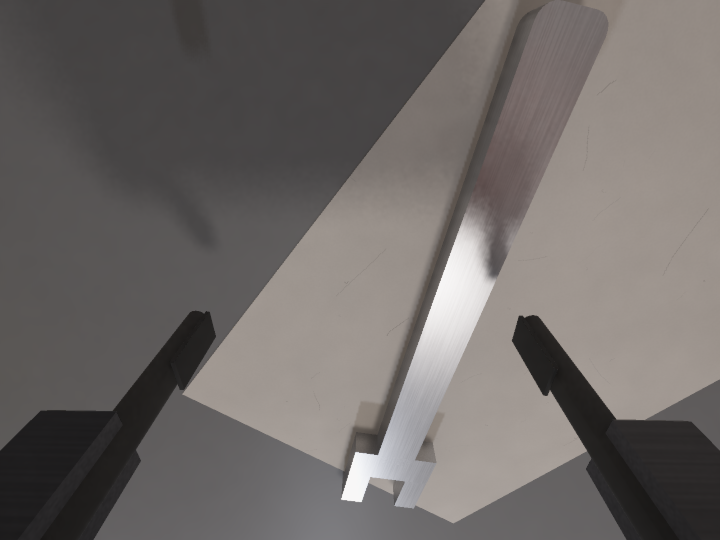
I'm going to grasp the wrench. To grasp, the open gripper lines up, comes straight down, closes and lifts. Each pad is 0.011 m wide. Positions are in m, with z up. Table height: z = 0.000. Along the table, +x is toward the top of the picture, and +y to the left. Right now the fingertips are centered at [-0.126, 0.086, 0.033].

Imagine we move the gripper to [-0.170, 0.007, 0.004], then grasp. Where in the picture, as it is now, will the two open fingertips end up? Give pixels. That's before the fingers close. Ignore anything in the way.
[420, 362] and [637, 365]

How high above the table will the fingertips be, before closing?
0.004 m

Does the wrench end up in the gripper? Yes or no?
No

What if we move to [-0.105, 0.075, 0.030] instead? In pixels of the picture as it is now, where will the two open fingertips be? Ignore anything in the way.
[237, 265] and [559, 269]

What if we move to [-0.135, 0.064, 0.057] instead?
[261, 398] and [615, 403]

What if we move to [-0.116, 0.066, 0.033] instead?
[268, 299] and [584, 303]

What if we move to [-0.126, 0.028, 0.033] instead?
[382, 325] and [688, 329]

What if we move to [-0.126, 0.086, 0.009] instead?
[237, 287] and [491, 290]
